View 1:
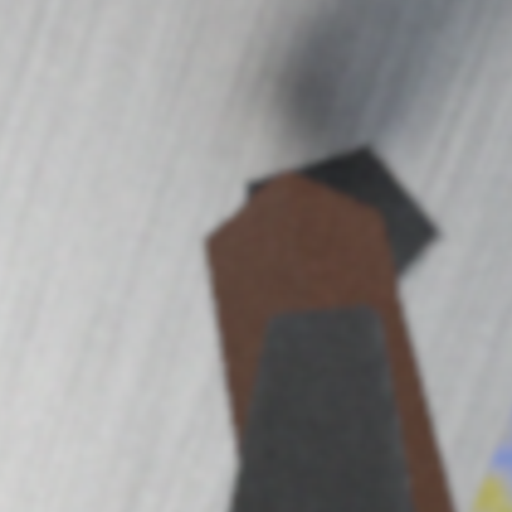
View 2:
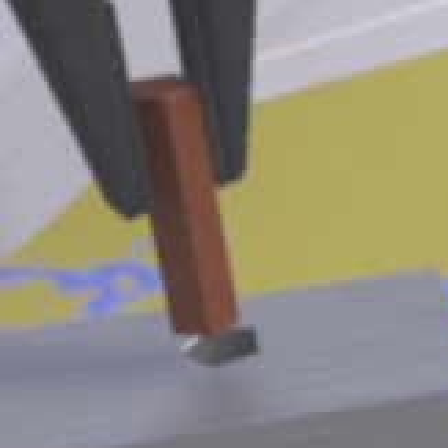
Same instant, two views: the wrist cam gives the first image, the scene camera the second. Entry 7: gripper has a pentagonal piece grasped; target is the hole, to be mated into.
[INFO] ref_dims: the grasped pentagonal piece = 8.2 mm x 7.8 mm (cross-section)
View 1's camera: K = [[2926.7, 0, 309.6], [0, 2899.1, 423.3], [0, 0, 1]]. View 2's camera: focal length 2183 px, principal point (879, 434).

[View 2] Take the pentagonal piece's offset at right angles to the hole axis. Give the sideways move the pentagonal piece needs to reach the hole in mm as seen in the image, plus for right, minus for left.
+2 mm
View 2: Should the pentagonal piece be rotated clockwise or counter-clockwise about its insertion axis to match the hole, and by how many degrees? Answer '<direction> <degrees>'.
clockwise 24
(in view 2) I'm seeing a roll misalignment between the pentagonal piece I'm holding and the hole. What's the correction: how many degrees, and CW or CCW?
24° CW
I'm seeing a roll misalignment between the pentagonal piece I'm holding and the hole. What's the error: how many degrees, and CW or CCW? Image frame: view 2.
24° CCW
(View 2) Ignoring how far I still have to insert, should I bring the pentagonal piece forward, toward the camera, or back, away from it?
I should bring it back.
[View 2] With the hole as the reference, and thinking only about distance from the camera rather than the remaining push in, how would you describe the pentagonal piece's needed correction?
Further from the camera
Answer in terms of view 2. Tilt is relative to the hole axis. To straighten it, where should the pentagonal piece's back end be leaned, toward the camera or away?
It should be leaned toward the camera.
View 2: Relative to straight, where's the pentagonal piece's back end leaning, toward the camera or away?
It's leaning away from the camera.
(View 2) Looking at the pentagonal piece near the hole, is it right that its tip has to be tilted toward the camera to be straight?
No
